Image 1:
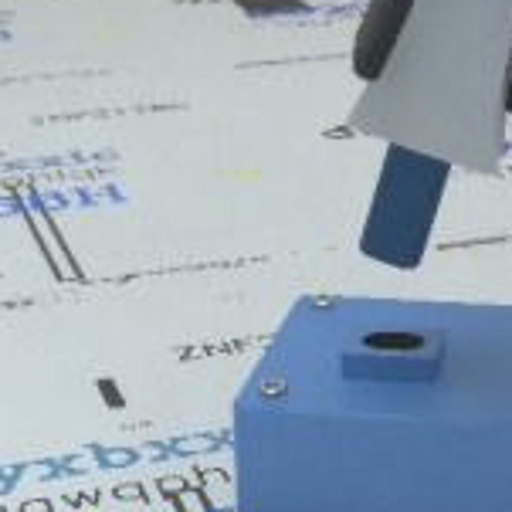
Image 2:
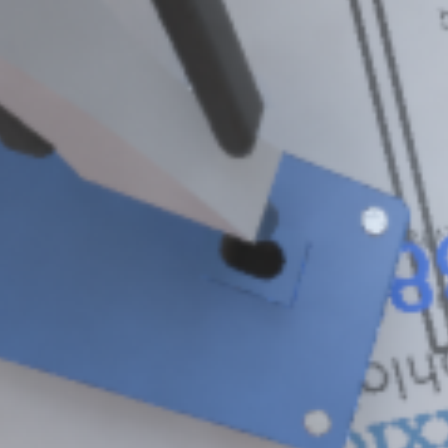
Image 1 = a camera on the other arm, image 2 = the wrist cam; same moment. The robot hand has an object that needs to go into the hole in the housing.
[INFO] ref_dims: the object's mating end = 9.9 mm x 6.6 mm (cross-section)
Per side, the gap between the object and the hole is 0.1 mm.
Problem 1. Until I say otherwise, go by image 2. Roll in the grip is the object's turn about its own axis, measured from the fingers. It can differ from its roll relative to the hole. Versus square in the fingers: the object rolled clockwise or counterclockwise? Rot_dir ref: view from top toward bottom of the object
Clockwise
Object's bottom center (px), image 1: [389, 256]
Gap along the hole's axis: 15 mm
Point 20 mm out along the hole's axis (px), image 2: [236, 231]
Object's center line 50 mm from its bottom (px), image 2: [22, 40]
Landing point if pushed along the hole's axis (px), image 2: [258, 234]
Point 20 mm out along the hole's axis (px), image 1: [392, 220]
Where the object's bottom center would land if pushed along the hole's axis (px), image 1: [389, 349]
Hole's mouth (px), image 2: [252, 254]
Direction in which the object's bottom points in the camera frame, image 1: [-0.29, 0.89, 0.35]
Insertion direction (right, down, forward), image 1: [-0.01, 0.95, 0.32]
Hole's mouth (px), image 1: [393, 340]
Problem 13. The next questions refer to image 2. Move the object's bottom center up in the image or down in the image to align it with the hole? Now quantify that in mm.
Down, 3 mm
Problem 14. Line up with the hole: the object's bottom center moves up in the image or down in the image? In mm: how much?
Down, 3 mm
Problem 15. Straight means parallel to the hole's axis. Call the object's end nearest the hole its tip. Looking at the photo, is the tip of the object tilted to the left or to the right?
To the right.
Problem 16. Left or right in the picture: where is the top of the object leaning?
Left
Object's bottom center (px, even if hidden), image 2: [246, 215]
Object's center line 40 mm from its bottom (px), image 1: [463, 13]
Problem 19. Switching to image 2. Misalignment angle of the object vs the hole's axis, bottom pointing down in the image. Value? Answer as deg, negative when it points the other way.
6
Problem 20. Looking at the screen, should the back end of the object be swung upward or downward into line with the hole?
downward
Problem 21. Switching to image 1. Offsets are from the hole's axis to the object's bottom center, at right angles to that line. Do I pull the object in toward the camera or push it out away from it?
Push it out away from the camera, 3 mm.
